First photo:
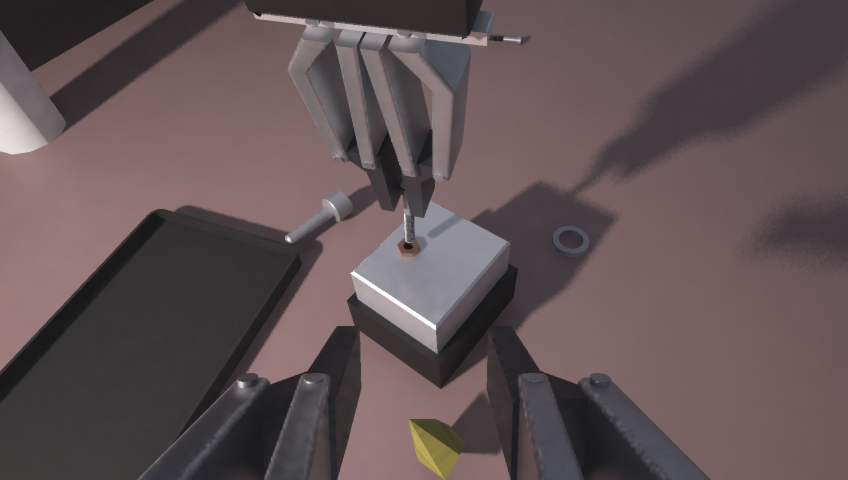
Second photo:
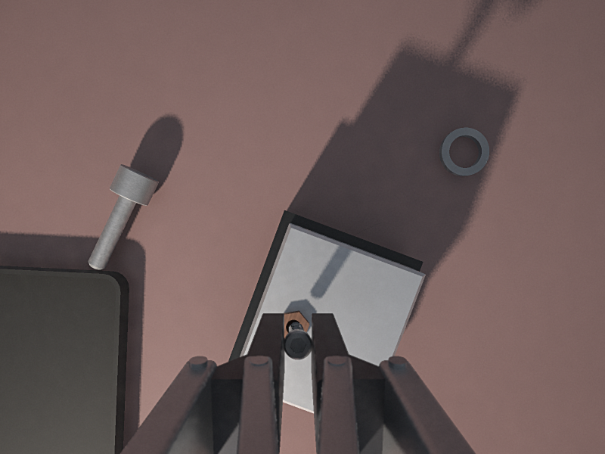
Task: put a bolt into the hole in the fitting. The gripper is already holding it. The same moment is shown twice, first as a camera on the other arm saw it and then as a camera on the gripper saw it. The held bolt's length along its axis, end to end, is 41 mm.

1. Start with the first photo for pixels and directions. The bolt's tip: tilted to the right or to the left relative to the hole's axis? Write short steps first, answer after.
Tip at (409, 239)
20 mm back along its center line: (409, 214)
If it were straight, that would be at (407, 216)
The difference has a component of 2.2 px to the right
At about 1.81 px/mm, that's 2.2 / 1.81 = 1.2 mm
Its back end leans asin(1.2 / 20) = 3° that way, so its tip points to the left
Final answer: left

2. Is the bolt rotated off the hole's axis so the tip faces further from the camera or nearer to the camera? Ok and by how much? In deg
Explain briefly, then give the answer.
If it were straight, the bolt would be seen about 40° from end-on
It's seen about 45° from end-on
Its back end leans 45 - 40 = 5° further from the camera, so its tip points nearer to the camera
Final answer: nearer, 5°

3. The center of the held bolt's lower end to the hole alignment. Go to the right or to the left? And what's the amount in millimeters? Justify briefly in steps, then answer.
Tip at (409, 239), hole at (408, 245)
Gap along the axis ≈ 5.4 mm
Pushed straight in, it lands at (410, 245)
Its miss has a component of 2.0 px to the right
Scale that way ≈ 1.7 px/mm
Offset = 2.0 / 1.7 = 1.2 mm
Final answer: left, 1.2 mm
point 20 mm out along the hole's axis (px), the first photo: (405, 223)
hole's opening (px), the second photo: (293, 327)
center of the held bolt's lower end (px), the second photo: (296, 329)
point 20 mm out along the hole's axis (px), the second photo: (293, 339)
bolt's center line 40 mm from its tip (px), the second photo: (297, 345)
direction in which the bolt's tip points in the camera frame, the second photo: [-0.02, 0.07, 1.00]
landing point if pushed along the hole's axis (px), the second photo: (296, 326)
